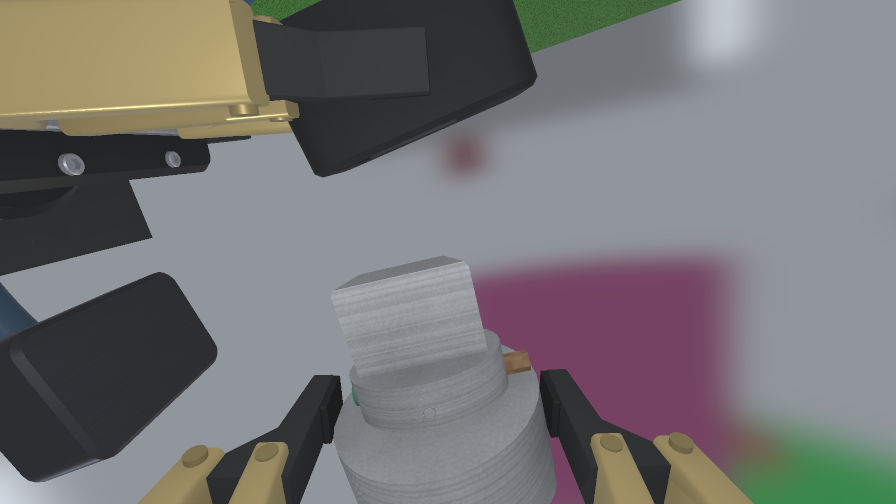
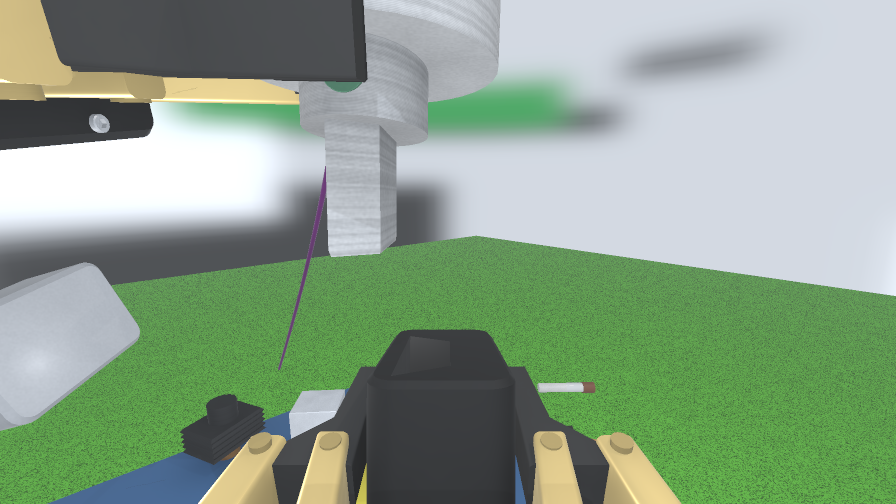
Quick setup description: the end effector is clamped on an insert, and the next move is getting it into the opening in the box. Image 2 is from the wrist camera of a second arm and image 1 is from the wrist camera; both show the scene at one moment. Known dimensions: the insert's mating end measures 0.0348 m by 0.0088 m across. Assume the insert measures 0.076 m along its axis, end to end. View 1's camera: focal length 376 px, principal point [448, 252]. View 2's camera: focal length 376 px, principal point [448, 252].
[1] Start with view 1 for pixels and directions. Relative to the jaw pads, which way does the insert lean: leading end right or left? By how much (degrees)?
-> 12° left
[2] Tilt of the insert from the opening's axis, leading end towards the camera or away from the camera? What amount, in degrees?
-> 2° towards
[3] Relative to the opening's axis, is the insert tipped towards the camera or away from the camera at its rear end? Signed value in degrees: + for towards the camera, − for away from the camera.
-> -2
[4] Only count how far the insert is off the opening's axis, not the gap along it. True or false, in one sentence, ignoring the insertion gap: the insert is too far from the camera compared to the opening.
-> False, it is not too far from the camera.
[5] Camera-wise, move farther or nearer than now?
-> Farther
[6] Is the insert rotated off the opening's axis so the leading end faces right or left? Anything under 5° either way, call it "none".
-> right
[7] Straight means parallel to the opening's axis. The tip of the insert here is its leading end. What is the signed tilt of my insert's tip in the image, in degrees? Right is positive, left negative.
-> 9°
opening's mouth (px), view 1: [411, 139]
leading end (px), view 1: [399, 270]
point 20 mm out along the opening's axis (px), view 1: [441, 209]
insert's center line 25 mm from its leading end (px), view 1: [423, 354]
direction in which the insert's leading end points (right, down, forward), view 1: [-0.23, -0.93, -0.28]
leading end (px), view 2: [370, 245]
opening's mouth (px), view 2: [426, 352]
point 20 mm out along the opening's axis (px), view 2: [426, 278]
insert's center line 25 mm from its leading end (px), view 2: [369, 135]
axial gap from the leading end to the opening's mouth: 28.4 mm
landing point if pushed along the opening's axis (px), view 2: [370, 368]
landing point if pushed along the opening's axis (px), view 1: [348, 164]
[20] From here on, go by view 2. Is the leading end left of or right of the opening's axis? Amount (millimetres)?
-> 13.9 mm left
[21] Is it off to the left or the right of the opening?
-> left
